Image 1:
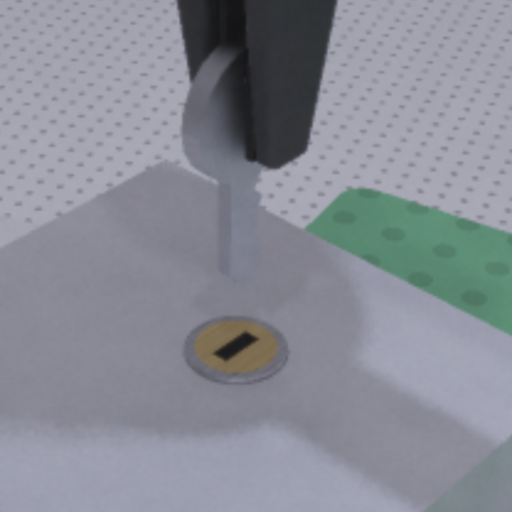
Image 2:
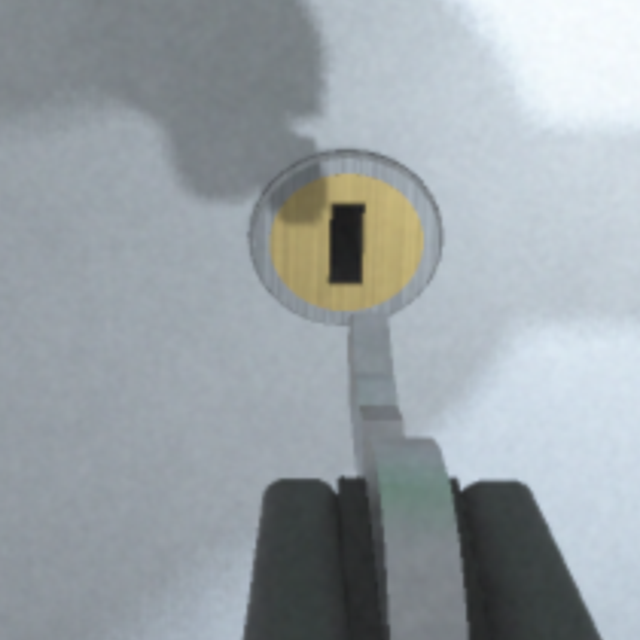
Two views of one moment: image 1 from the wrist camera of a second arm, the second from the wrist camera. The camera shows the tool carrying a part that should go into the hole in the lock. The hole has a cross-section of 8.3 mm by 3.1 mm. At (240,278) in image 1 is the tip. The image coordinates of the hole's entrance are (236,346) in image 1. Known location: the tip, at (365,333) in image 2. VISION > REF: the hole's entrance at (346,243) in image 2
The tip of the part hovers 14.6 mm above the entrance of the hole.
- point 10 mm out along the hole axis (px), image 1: (236,299)
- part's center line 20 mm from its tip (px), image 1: (242,172)
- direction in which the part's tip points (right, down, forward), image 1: [0.00, 0.77, 0.64]
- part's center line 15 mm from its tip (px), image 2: (381,458)
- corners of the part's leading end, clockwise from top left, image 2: (348,320), (383,320), (382,346), (347,346)
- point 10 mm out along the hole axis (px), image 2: (353,303)
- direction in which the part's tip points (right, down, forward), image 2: [0.00, -0.31, 0.95]
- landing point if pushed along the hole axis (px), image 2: (354,242)
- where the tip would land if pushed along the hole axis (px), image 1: (239,347)
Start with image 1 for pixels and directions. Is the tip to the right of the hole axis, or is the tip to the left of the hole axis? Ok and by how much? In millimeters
0.6 mm right
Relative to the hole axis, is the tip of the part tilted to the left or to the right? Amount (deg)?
0.2° right
